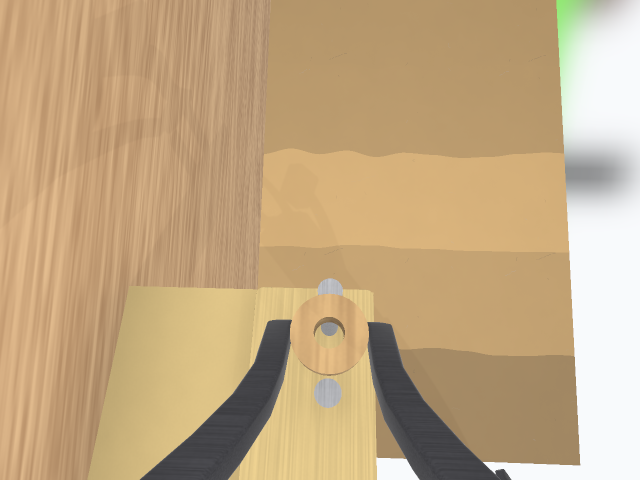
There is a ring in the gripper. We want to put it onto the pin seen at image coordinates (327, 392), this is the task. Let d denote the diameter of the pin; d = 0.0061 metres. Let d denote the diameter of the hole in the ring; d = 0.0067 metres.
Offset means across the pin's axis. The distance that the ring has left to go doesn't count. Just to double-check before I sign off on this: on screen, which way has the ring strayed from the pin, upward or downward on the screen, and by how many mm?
Upward, 12 mm
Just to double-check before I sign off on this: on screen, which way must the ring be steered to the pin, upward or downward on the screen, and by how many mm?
Downward, 12 mm
